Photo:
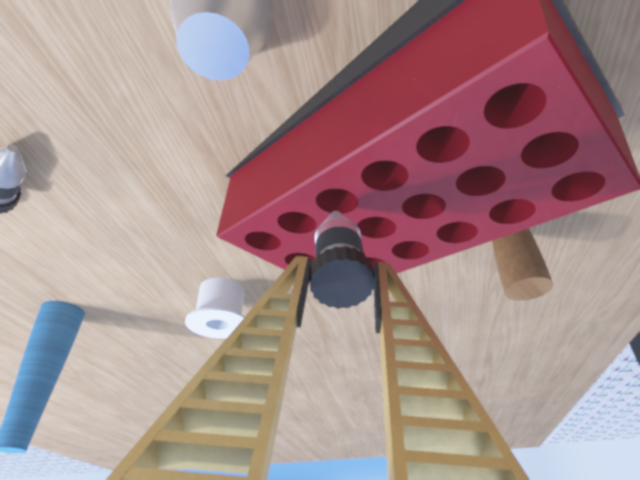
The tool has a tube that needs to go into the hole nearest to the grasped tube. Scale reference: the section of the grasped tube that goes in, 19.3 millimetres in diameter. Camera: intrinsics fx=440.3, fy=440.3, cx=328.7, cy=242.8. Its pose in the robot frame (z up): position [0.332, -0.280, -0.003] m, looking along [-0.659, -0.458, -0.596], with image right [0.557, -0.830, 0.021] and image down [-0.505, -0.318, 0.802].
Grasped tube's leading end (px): [335, 215]
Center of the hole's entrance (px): [336, 201]
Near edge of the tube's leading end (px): [335, 211]
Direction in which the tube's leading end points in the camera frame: [-0.04, -0.59, 0.81]
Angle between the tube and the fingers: 9°
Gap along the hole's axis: 7.6 mm
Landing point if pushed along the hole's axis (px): [336, 201]

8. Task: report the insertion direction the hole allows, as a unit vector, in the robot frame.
[0.13, -0.03, -0.99]

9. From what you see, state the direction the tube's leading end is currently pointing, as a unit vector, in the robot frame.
[-0.26, -0.15, -0.95]

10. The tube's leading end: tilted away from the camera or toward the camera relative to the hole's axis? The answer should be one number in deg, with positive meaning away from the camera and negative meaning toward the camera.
23

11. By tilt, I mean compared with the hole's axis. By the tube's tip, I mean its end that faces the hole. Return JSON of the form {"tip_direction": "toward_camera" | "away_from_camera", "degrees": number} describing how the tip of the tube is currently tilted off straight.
{"tip_direction": "away_from_camera", "degrees": 23}

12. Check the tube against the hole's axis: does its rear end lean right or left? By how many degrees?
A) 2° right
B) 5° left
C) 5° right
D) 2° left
C
